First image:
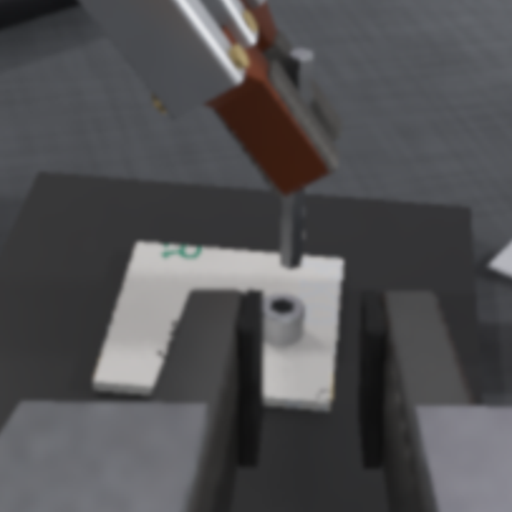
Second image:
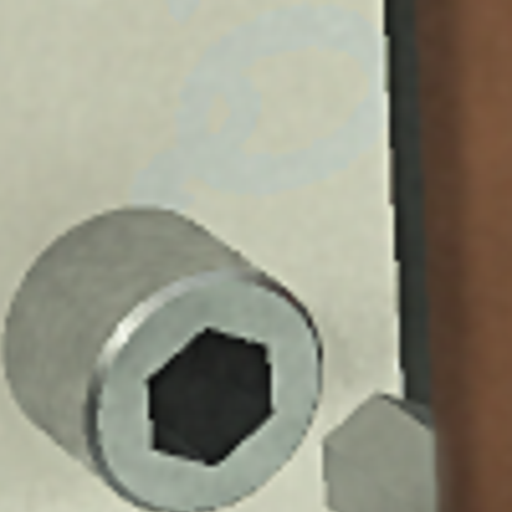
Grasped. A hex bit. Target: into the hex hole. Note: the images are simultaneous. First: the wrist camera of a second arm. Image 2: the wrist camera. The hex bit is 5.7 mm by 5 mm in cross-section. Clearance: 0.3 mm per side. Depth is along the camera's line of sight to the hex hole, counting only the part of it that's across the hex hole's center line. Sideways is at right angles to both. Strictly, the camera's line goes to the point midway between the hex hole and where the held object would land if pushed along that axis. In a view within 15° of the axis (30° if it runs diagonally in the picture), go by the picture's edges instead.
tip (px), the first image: (290, 264)
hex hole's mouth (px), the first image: (282, 306)
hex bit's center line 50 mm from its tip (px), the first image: (300, 63)
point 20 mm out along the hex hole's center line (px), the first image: (285, 236)
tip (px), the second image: (375, 453)
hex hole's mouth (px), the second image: (210, 397)
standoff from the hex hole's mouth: 11.1 mm
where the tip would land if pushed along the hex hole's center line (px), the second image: (238, 349)
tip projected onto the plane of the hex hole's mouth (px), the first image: (288, 302)
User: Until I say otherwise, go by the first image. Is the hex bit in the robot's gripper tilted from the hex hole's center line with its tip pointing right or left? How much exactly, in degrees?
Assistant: 0°
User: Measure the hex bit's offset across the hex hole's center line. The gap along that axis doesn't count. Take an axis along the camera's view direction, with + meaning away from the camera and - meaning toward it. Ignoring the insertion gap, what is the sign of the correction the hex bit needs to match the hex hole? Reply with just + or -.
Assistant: -
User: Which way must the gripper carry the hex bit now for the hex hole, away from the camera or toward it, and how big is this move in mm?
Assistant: Toward the camera, 1.7 mm.
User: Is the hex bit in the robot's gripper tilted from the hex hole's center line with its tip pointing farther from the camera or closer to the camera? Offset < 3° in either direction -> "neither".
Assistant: neither
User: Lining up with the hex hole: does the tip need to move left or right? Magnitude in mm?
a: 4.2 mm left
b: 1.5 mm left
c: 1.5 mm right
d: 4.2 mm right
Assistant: b
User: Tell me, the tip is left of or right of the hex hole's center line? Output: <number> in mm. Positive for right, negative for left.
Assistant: 1.5
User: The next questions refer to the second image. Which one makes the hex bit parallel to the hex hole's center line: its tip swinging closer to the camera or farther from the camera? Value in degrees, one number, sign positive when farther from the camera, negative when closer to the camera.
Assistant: -1
